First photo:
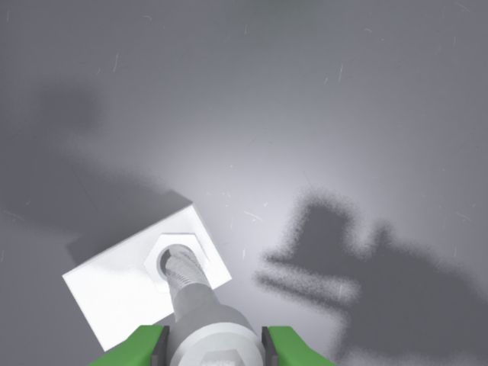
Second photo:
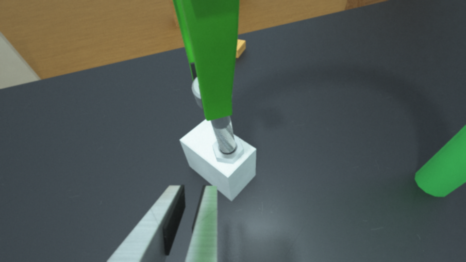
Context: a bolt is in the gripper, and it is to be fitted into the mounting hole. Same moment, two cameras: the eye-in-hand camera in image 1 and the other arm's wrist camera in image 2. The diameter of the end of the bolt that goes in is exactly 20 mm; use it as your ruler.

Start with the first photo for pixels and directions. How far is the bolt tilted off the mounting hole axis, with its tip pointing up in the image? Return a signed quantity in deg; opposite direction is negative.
6

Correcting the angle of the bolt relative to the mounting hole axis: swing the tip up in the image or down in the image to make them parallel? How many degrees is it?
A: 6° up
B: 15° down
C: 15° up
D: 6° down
D

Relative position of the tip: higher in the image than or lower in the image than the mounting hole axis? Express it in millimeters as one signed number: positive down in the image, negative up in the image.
0.9

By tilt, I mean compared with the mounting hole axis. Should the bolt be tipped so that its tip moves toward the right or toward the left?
Its tip should move toward the right.

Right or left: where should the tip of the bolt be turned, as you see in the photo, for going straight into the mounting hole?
right
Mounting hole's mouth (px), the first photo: (176, 263)
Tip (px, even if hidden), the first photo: (182, 267)
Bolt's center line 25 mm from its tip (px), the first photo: (187, 281)
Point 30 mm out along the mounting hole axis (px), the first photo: (173, 274)
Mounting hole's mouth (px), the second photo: (227, 146)
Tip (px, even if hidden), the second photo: (227, 146)
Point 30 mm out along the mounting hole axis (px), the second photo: (225, 130)
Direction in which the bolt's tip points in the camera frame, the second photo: [0.10, 0.50, 0.86]
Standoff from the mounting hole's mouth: 6.3 mm
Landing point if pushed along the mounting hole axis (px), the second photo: (227, 149)
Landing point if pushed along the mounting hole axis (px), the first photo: (182, 265)

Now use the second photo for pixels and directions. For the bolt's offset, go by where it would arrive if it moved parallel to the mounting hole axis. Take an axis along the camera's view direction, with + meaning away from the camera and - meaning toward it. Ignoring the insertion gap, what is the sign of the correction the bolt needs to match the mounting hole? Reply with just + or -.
+

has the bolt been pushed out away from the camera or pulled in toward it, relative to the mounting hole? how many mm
pulled in toward the camera, 3.6 mm
